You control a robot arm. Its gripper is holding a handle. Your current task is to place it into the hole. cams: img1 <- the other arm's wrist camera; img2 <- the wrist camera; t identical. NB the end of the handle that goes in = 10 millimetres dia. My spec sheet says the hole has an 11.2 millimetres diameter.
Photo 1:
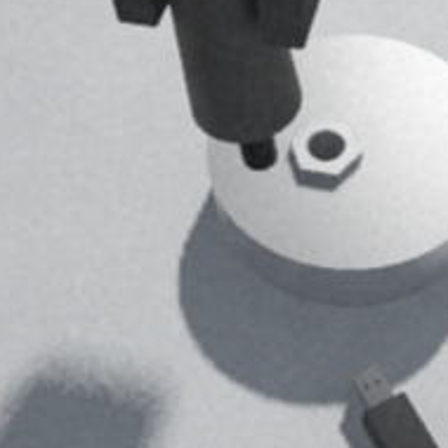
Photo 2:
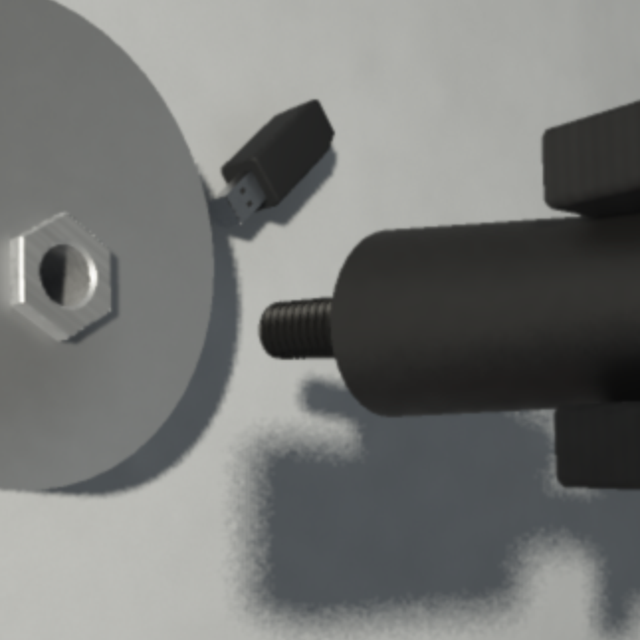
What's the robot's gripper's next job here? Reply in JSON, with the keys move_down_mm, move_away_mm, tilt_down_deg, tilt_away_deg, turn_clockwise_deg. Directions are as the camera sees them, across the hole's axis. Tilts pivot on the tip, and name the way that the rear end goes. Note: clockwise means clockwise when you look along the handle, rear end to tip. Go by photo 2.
{"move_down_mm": -16.8, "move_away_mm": -22.5, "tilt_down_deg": -3, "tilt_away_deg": 3, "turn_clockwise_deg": 0}
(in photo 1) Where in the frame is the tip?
(260, 157)
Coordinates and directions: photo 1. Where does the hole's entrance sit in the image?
(325, 145)
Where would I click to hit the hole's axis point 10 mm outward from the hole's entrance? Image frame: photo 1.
(324, 125)
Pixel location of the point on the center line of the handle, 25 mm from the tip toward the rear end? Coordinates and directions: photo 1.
(245, 94)
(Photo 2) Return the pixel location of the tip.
(277, 330)
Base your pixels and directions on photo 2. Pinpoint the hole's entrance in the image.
(68, 274)
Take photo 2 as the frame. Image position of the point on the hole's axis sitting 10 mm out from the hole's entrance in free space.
(102, 265)
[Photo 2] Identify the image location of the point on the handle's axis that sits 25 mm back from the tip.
(404, 323)
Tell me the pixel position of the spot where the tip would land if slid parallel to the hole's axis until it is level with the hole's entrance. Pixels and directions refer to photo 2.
(176, 345)
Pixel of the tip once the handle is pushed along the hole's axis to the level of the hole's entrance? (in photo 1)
(268, 208)
